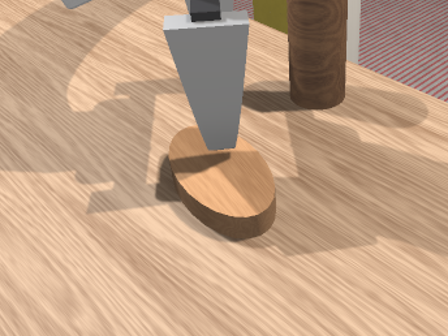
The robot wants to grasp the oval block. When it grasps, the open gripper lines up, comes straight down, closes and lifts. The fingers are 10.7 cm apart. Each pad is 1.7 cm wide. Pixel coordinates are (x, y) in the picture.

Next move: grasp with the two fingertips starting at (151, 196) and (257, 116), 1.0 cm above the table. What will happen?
It's held firmly, and lifts cleanly.
